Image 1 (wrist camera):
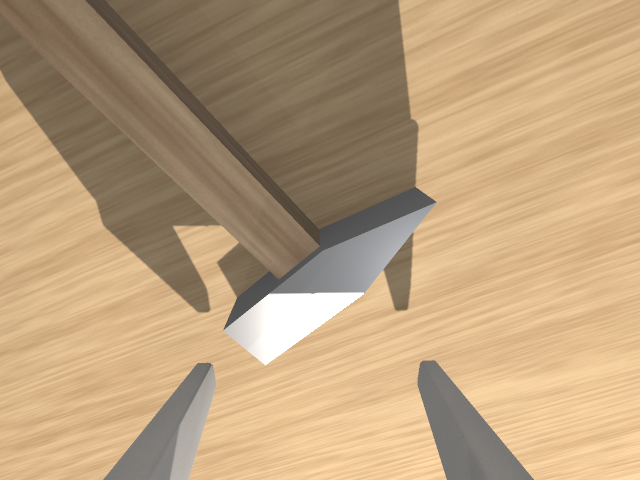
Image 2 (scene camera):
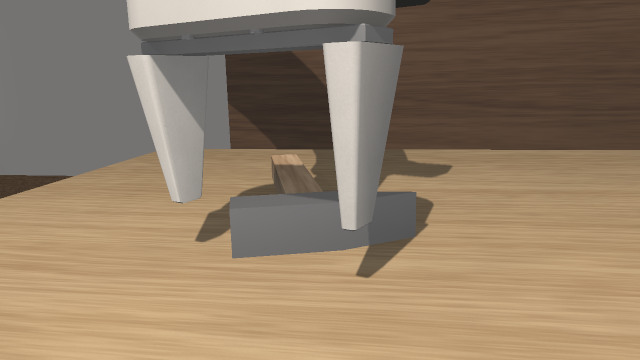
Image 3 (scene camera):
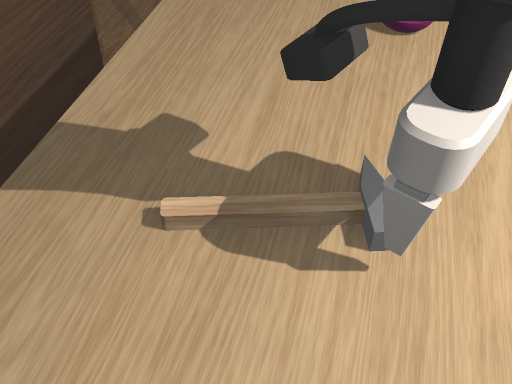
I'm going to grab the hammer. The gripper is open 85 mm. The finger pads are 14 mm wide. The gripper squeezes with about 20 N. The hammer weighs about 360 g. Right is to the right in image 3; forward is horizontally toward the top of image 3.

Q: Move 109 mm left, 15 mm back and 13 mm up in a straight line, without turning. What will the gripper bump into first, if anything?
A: Nothing
